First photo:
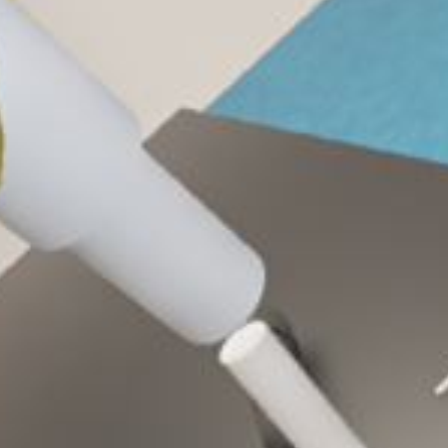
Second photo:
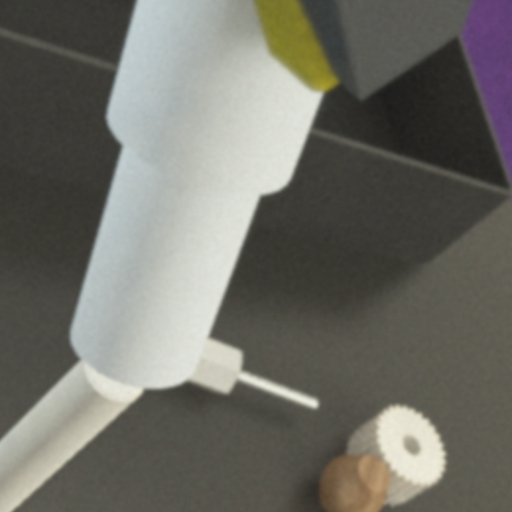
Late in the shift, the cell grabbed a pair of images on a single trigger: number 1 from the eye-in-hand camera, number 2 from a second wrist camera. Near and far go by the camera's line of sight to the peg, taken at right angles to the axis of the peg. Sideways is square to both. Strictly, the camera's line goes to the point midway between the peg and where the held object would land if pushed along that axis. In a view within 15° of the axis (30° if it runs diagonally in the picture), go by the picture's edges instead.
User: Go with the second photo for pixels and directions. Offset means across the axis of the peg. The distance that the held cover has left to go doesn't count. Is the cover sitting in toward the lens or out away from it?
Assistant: in
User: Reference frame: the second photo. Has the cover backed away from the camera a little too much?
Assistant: No
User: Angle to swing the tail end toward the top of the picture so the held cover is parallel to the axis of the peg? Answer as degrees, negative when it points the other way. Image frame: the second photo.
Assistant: -21
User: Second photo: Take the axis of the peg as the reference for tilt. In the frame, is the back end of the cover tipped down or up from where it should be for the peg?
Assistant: up
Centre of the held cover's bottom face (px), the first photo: (221, 296)
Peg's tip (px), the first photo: (241, 340)
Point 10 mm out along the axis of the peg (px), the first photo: (176, 262)
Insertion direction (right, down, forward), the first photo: [0.63, 0.65, 0.42]
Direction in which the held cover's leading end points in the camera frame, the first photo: [0.62, 0.37, 0.69]
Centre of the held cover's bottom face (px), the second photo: (134, 349)
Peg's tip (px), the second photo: (116, 371)
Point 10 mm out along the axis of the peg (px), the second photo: (177, 313)
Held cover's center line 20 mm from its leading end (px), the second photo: (203, 139)
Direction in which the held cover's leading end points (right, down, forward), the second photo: [-0.42, 0.74, 0.52]
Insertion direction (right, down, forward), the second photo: [-0.68, 0.45, 0.57]
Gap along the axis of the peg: 4.8 mm
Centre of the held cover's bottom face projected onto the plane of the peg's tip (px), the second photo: (106, 376)
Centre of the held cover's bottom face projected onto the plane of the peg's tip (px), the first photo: (251, 333)
